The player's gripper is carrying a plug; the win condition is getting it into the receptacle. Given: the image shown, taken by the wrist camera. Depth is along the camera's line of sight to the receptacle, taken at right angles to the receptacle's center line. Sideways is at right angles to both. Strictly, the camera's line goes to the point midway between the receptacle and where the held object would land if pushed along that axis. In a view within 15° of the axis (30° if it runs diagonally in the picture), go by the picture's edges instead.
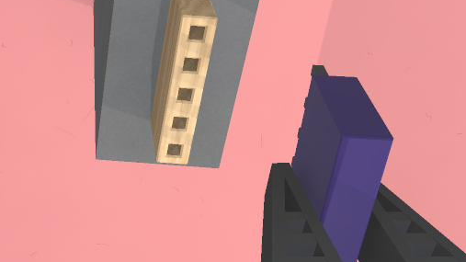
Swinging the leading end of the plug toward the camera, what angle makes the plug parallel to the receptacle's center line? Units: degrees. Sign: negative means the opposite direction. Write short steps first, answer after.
If it were straight, the plug would be seen about 35° from end-on
It's seen about 30° from end-on
Its tail end leans 35 - 30 = 5° toward the camera, so its leading end points away from the camera
So: 5

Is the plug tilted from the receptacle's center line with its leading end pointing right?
Yes

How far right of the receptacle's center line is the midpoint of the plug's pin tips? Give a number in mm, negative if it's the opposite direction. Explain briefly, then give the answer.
Leading end at [303, 132], receptacle at [184, 95]
Gap along the axis ≈ 5.4 mm
Pushed straight in, it lands at [297, 120]
Its miss has a component of 97.8 px right
Scale that way ≈ 4.26 px/mm
Offset = 97.8 / 4.26 = 23.0 mm
So: 23.0

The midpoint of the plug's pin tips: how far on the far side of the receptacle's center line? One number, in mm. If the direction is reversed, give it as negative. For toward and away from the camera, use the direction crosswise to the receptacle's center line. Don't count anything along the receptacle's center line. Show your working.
Leading end at [303, 132], receptacle at [184, 95]
Gap along the axis ≈ 5.4 mm
Pushed straight in, it lands at [297, 120]
Its miss has a component of 62.2 px away from the camera
Scale that way ≈ 3.49 px/mm
Offset = 62.2 / 3.49 = 17.8 mm
So: 17.8

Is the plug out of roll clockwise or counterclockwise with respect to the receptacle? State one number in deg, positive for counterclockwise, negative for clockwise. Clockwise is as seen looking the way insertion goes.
3

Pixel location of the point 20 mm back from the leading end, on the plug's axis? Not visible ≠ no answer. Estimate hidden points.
[319, 175]

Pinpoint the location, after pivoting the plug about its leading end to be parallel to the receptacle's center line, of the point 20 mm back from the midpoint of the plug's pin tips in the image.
[325, 180]

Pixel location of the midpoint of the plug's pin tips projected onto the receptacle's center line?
[187, 106]

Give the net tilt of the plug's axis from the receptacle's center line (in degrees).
5
